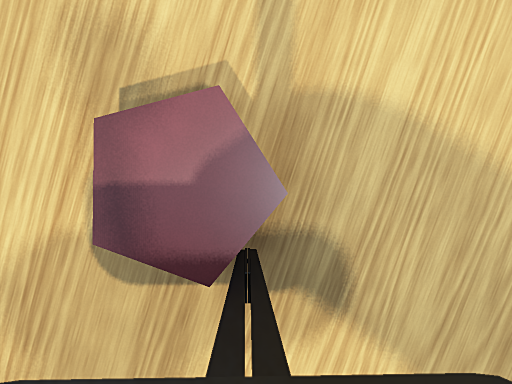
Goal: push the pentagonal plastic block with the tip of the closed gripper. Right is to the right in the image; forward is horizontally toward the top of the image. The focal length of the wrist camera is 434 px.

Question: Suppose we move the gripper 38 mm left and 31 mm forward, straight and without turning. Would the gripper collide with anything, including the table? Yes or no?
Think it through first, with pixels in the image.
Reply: Path of the gripper's tip: (247, 262) to (157, 192)
Height above the table: 12 mm to 12 mm
After 3 mm, a finger hits the pentagonal plastic block at (233, 245).
Answer: Yes

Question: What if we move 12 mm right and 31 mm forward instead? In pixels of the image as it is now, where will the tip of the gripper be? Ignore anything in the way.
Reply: (275, 191)
